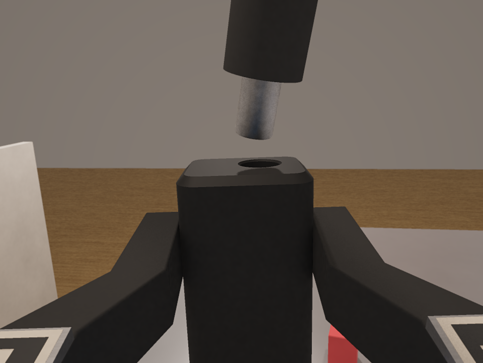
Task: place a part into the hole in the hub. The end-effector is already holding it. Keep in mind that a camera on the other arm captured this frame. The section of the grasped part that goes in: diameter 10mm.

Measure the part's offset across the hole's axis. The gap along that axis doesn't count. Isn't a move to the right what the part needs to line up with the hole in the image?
Yes

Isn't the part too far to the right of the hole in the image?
No

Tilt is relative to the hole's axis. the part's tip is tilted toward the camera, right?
no

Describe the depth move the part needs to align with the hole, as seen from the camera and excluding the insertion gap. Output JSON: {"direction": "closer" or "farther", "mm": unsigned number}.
{"direction": "closer", "mm": 3.4}

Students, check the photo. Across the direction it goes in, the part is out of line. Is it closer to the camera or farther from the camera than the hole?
Farther

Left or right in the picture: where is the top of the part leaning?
Right
